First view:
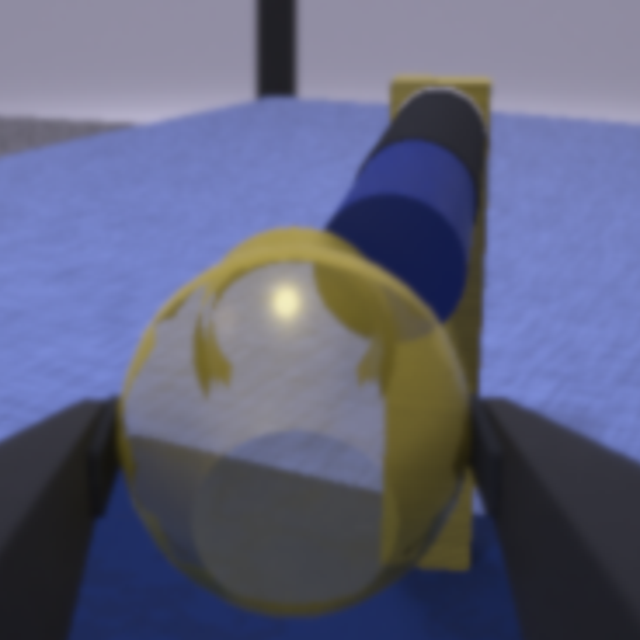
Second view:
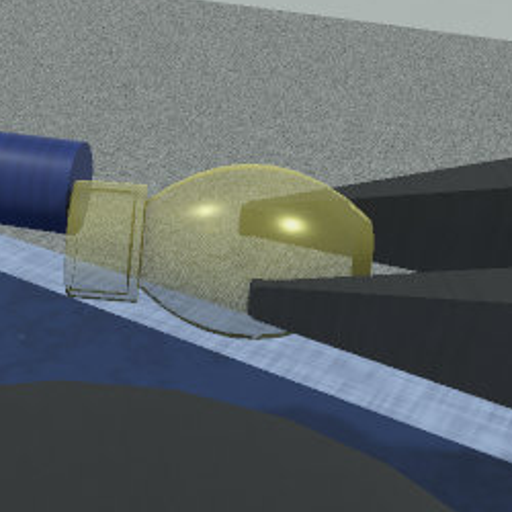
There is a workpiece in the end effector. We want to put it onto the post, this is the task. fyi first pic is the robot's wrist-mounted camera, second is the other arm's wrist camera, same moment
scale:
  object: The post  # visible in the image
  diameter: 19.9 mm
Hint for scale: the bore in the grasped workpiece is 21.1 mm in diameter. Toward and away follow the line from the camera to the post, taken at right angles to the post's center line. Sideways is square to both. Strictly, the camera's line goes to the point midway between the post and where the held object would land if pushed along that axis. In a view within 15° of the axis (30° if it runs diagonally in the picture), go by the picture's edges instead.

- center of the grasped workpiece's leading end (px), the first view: [294, 316]
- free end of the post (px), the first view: [389, 269]
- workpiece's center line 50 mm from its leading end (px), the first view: [294, 484]
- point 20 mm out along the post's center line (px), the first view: [372, 315]
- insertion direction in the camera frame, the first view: [0.17, -0.29, 0.94]
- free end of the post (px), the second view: [79, 189]
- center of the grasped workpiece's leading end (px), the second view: [72, 239]
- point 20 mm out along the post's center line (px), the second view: [172, 201]
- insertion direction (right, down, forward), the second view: [-0.95, -0.18, 0.25]
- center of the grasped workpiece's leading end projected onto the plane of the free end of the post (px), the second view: [62, 237]
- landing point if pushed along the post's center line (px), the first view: [296, 311]
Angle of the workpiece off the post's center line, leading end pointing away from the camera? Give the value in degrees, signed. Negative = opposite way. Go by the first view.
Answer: 4
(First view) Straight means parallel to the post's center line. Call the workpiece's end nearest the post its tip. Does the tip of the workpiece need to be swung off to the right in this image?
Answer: Yes.
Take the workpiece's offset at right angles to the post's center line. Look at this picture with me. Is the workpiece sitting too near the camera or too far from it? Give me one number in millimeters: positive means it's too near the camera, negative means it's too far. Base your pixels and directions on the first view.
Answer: -10.7 mm
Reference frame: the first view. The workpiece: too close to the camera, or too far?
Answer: Too far
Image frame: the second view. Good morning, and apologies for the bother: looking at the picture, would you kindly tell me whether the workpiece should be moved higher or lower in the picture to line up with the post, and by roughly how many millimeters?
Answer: Higher, by 10.4 mm
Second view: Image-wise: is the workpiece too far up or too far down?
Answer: Too far down
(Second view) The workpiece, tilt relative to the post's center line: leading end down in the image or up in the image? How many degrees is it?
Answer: down, 4 degrees
